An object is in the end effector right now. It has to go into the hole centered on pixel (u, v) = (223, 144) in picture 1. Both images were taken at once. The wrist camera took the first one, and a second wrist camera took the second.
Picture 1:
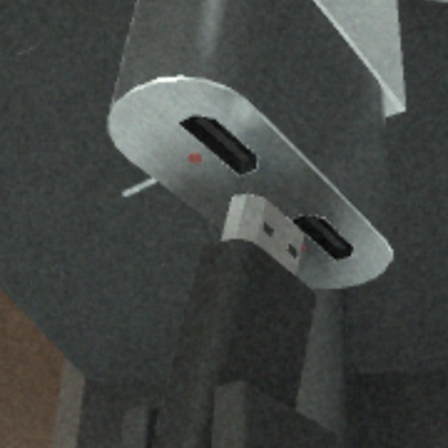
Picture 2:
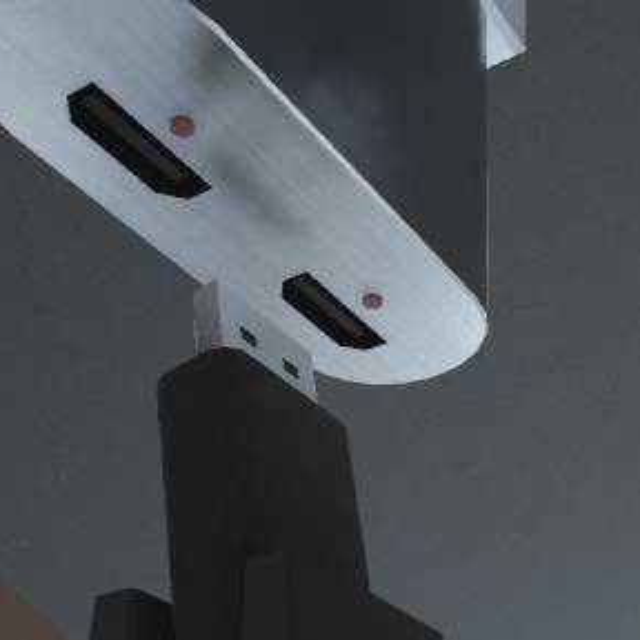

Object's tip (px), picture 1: (273,217)
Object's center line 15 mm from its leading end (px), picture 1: (252,310)
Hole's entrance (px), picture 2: (329,315)
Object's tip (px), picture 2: (246,326)
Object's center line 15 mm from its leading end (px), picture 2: (261,463)
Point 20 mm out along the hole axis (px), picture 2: (322,495)
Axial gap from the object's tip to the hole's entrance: 7 mm
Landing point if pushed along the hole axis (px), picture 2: (250,262)
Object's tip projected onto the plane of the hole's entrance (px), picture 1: (275,180)
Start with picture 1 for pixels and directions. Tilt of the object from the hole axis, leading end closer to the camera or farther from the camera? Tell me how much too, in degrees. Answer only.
6.0 degrees closer
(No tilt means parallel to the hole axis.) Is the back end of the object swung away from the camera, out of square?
Yes
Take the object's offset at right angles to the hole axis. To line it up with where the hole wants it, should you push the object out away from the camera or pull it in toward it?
Pull in
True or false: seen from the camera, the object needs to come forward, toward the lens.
True
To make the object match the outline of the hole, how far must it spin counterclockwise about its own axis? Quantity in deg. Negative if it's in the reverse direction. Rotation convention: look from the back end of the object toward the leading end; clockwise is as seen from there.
0.0
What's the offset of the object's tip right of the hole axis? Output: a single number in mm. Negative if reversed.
8
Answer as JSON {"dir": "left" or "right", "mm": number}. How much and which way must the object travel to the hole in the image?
{"dir": "left", "mm": 8}
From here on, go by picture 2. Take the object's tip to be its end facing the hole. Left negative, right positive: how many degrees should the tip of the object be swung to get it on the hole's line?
8.5°
